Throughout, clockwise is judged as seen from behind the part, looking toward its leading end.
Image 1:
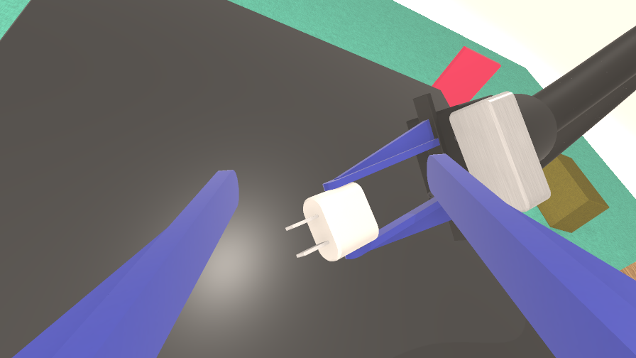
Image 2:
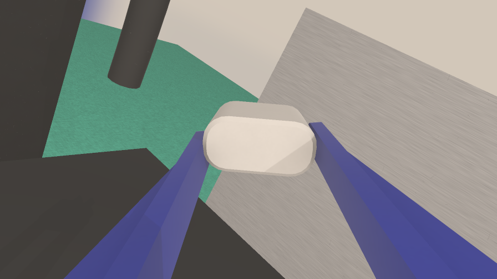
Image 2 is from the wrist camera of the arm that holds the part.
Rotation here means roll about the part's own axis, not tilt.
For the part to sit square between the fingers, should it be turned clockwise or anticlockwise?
anticlockwise
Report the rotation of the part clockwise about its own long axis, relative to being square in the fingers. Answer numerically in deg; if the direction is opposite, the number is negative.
9
